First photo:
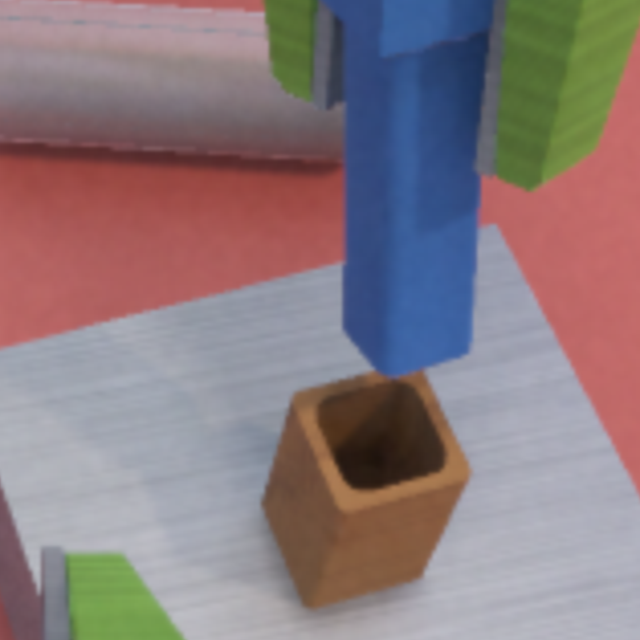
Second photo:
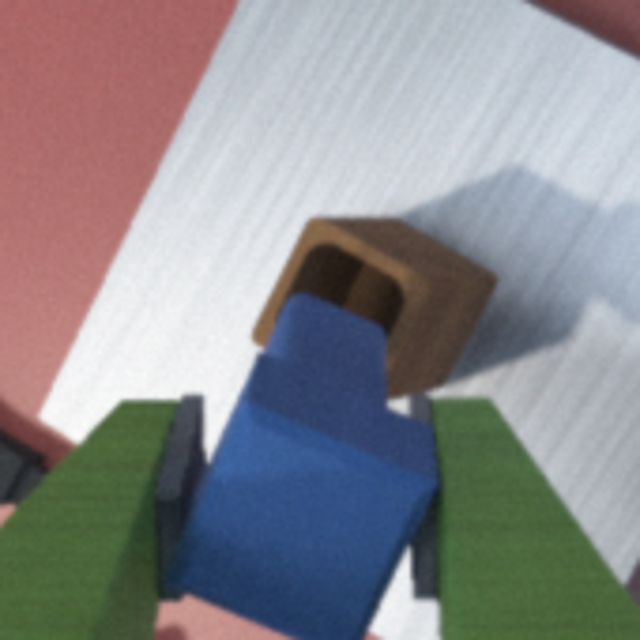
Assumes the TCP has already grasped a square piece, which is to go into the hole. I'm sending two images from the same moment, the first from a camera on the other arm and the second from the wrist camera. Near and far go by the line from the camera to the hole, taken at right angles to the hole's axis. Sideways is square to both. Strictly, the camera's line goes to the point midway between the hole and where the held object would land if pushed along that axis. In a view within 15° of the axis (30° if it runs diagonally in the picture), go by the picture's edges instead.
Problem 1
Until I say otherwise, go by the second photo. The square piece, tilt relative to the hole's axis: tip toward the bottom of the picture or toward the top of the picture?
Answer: up
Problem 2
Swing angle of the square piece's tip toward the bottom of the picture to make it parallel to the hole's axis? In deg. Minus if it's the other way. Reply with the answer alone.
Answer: 12
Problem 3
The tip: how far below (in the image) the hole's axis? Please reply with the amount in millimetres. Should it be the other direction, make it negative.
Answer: 4
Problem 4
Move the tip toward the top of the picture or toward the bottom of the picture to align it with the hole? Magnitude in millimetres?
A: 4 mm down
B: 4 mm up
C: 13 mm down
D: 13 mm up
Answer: B
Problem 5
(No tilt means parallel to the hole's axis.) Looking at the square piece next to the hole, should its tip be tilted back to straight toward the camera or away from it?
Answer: Its tip should be tilted back toward the camera.
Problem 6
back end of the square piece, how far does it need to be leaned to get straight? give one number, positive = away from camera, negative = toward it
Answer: +18°
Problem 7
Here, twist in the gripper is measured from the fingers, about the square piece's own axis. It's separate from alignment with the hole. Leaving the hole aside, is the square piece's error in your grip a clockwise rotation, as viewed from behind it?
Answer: Yes
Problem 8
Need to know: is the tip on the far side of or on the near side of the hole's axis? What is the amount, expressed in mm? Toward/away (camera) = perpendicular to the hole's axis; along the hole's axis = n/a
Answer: near side, 2 mm
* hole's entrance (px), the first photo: (380, 434)
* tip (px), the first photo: (406, 340)
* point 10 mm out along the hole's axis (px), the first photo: (399, 385)
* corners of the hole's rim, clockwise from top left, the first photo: (307, 401), (410, 374), (455, 468), (349, 497)
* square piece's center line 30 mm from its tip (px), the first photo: (415, 76)
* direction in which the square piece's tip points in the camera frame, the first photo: [0.10, 0.78, 0.62]
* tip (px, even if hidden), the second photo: (320, 356)
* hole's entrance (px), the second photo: (338, 311)
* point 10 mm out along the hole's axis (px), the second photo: (301, 315)
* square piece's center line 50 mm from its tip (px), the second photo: (301, 525)
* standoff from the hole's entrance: 11 mm
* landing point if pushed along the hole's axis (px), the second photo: (362, 349)
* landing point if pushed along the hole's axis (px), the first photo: (384, 398)
